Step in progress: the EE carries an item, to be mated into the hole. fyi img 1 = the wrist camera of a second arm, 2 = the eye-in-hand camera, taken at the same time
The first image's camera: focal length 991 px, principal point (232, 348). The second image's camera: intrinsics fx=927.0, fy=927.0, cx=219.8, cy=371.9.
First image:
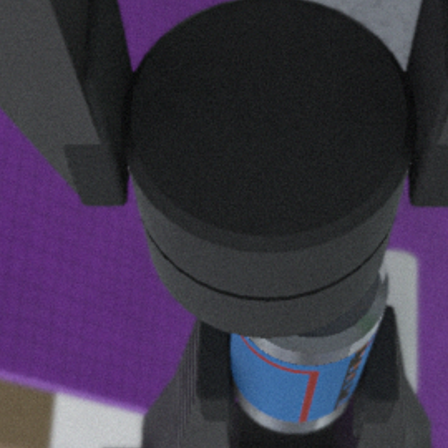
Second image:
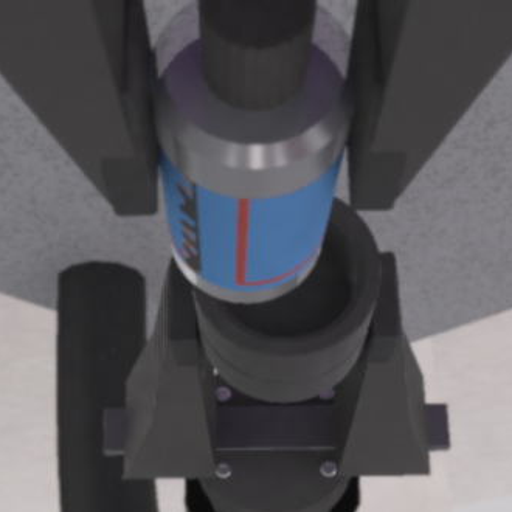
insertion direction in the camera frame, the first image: [-0.03, -0.33, -0.94]
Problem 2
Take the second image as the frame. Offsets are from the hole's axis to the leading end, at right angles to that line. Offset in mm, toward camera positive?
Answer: 1.4 mm
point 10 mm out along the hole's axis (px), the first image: (267, 253)
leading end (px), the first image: (311, 275)
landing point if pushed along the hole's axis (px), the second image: (247, 273)
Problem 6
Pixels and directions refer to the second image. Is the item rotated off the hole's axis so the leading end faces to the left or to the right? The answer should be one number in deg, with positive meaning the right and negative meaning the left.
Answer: -2.1
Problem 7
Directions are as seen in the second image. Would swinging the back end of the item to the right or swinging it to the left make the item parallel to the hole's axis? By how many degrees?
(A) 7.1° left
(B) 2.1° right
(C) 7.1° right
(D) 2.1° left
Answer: D
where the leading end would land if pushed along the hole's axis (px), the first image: (316, 233)
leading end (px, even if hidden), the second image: (245, 236)
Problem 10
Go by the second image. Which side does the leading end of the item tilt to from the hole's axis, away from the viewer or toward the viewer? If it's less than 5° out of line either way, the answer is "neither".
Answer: neither
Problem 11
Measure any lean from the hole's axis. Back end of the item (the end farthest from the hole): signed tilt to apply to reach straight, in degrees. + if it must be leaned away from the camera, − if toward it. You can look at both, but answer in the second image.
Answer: 1.8°
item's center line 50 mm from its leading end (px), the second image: (254, 63)
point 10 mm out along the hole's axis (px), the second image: (287, 244)
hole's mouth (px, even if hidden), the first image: (267, 225)
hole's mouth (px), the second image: (285, 267)
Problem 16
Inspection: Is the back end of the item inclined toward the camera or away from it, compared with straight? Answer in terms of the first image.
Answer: The back end is inclined 2.0° toward the camera.
